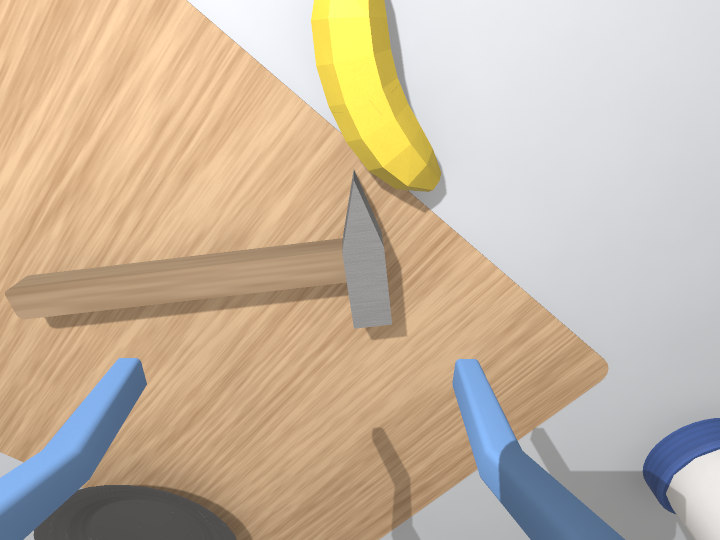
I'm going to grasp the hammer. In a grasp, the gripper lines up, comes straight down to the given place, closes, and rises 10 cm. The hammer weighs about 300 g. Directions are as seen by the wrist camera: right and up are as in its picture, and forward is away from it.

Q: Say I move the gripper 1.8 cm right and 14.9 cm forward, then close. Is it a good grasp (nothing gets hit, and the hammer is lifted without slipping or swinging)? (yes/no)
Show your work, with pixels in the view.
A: Open fingertips: (294, 315) and (431, 316)
Their height above the table: 1.1 cm
Way in: clear.
The fingers overlap it by 1.1 cm from their tips.
Width at the pads: 2.2 cm
Once gripped, the pads press on it head-on.
Weight: about 300 g
Center of mass: (341, 266), 3.6 cm horizontally from the middle of where it's gripped
The pads can hold that.
Answer: yes

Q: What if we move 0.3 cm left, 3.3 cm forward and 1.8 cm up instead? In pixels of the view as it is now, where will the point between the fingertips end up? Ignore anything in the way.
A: (303, 297)

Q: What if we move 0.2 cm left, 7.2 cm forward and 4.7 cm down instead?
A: (317, 443)

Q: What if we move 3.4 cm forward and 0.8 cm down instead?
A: (313, 373)

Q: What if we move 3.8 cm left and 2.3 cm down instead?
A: (155, 461)
